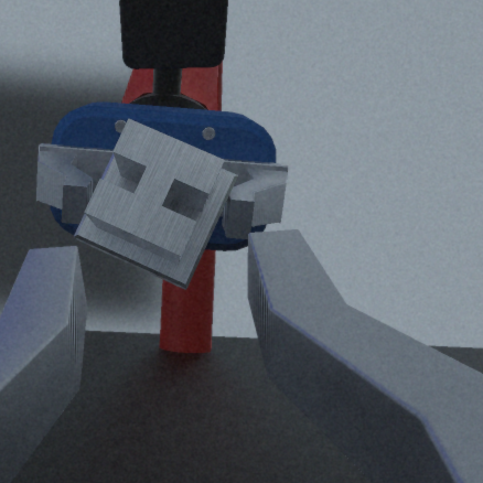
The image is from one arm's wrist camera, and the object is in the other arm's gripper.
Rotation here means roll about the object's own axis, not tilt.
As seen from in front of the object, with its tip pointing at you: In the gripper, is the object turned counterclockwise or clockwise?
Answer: clockwise

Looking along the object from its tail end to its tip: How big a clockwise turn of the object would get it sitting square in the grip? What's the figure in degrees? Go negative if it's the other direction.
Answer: +19

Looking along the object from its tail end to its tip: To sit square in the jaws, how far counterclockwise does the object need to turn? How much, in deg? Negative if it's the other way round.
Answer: -19

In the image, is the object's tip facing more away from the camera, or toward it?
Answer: toward

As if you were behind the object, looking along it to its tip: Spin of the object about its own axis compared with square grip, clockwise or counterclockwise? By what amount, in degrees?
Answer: 19° counterclockwise
